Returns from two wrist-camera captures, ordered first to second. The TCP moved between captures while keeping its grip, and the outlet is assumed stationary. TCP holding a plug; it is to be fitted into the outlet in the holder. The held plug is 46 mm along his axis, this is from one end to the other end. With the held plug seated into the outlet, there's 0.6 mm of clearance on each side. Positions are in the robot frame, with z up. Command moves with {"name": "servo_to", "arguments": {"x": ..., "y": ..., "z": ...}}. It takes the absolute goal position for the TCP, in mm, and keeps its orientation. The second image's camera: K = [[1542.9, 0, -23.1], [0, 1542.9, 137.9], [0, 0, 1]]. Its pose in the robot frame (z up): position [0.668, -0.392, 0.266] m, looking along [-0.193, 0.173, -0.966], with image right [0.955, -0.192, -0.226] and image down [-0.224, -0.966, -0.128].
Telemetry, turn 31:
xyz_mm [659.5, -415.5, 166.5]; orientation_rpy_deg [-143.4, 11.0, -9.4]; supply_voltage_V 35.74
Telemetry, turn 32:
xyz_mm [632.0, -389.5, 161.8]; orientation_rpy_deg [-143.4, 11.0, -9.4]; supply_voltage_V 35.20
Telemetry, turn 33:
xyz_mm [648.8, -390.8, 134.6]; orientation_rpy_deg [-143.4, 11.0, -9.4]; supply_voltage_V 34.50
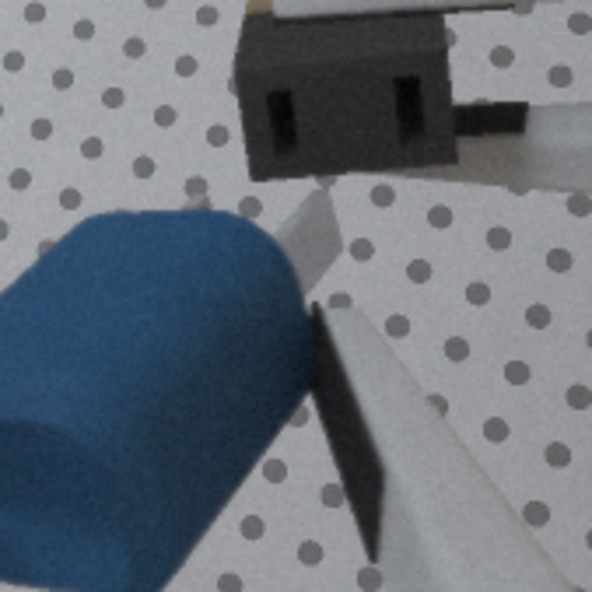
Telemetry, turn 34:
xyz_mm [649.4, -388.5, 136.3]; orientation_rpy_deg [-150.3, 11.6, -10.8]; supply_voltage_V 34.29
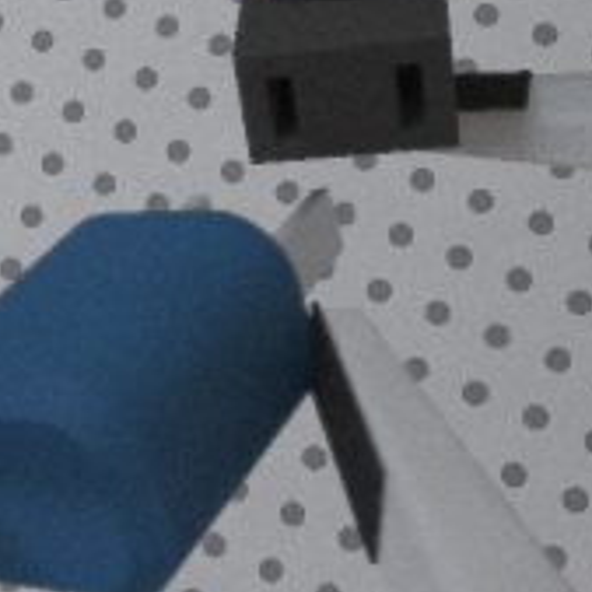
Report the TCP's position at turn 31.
[659.5, -415.5, 166.5]
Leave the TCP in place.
{"name": "servo_to", "arguments": {"x": 649.4, "y": -388.5, "z": 136.3}}
